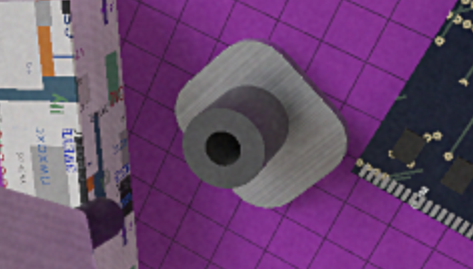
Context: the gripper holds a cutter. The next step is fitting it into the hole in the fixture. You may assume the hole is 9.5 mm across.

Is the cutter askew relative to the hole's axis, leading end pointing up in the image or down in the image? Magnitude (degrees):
Down, 12.8 degrees
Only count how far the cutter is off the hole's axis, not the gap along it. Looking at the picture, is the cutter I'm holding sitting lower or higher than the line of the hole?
higher
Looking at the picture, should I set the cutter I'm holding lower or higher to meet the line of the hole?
lower
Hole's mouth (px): (222, 148)
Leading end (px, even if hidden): (104, 217)
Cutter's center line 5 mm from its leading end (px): (96, 221)
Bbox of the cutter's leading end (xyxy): [88, 200, 121, 234]
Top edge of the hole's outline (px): (224, 131)
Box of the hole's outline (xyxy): [205, 131, 240, 166]
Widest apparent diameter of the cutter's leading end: 35 px
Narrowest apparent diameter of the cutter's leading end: 32 px
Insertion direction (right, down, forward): [0.50, -0.28, 0.82]
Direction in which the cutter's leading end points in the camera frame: [0.41, -0.08, 0.91]
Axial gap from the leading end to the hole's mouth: 75 mm
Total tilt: 14.0 degrees
